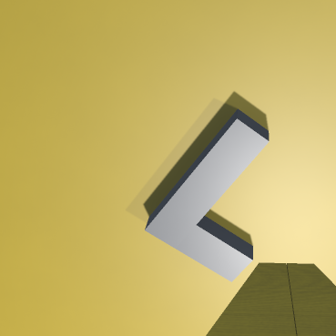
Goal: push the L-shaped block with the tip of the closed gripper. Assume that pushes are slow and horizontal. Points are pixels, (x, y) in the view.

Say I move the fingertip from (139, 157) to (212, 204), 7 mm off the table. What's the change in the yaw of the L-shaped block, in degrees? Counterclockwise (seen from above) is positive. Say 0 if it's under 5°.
0
